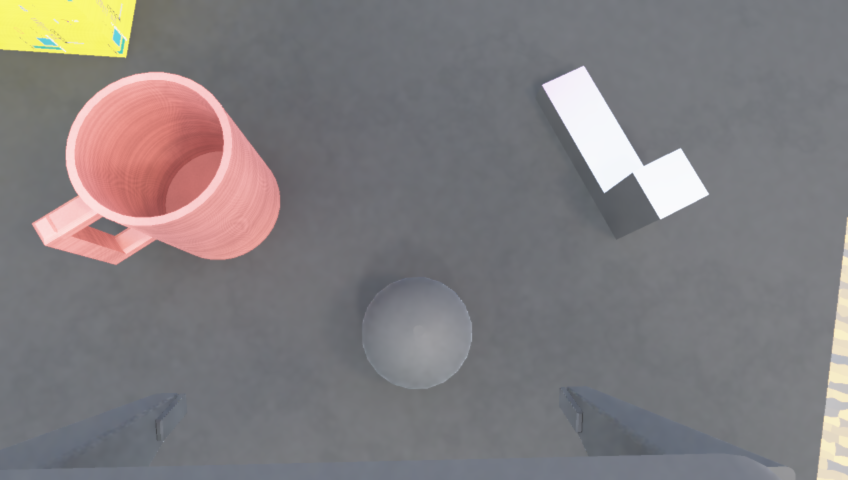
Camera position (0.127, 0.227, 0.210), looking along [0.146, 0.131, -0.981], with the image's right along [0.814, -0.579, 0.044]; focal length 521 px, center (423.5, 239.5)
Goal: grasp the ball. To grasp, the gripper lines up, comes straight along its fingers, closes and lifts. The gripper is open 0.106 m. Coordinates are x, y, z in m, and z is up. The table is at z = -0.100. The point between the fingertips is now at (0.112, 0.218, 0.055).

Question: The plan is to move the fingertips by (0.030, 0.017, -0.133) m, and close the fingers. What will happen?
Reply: It's held firmly, and lifts cleanly.

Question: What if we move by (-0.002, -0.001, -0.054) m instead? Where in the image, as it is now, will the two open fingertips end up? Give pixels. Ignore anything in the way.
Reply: (240, 391) and (514, 387)

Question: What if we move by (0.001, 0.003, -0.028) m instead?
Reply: (216, 383) and (530, 378)
